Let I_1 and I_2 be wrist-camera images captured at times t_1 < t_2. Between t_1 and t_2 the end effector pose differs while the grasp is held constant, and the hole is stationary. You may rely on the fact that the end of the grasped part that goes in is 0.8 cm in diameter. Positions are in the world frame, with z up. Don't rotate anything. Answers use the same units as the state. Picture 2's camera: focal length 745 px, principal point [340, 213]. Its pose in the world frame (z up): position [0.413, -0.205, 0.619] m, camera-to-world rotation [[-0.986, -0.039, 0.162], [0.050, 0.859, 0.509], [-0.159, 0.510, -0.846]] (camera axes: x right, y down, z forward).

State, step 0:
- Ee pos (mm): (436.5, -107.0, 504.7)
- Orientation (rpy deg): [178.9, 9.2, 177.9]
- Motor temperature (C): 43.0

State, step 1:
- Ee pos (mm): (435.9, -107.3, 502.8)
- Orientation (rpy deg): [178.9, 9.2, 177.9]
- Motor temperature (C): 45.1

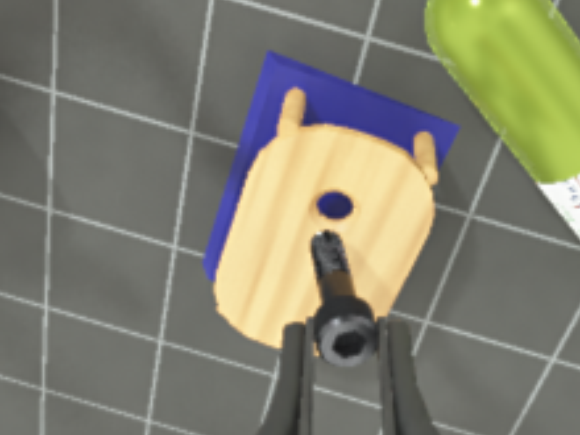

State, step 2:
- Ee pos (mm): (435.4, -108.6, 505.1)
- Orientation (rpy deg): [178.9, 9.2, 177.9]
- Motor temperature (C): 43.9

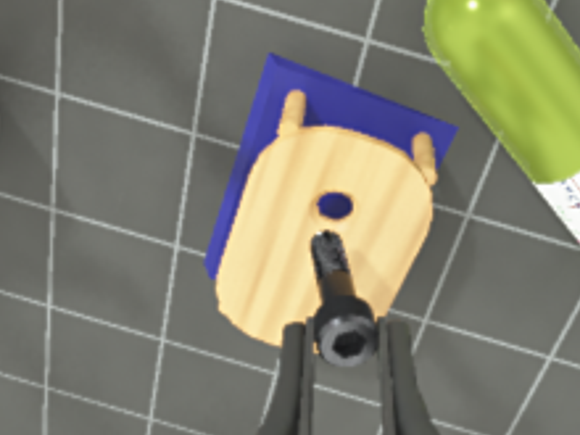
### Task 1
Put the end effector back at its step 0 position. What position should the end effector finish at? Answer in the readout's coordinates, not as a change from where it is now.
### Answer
(436.5, -107.0, 504.7)
